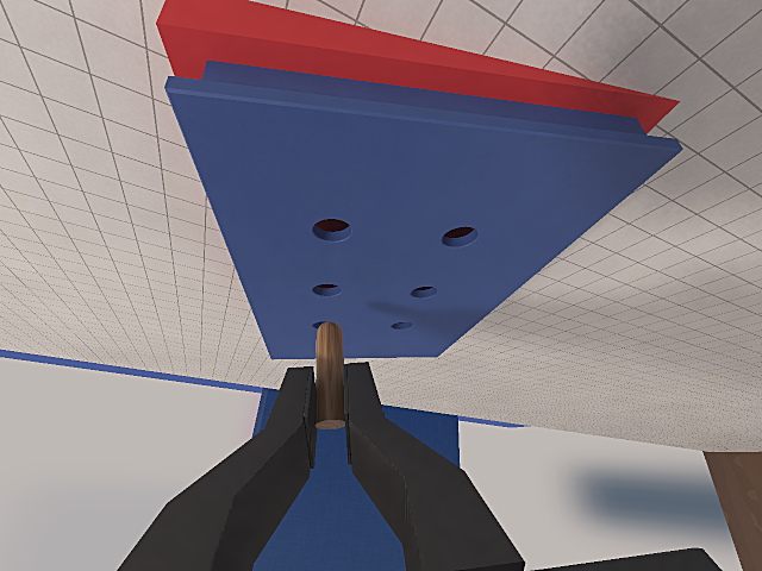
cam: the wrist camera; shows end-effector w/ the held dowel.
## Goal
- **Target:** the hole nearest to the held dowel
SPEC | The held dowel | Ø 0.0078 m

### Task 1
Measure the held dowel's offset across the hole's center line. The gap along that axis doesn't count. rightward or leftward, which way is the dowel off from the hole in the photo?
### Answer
rightward
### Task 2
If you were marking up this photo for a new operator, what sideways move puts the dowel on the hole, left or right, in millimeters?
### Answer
Left, 1 mm
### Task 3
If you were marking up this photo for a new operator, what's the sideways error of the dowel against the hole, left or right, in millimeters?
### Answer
Right, 1 mm
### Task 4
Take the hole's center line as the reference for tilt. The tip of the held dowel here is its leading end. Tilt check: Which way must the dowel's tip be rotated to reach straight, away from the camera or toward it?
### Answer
The tip must be rotated 12° toward the camera.
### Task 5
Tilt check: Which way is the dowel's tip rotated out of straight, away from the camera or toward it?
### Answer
The tip is rotated 12° away from the camera.
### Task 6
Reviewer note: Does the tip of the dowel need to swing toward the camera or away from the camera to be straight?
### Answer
The tip needs to swing 12° toward the camera.
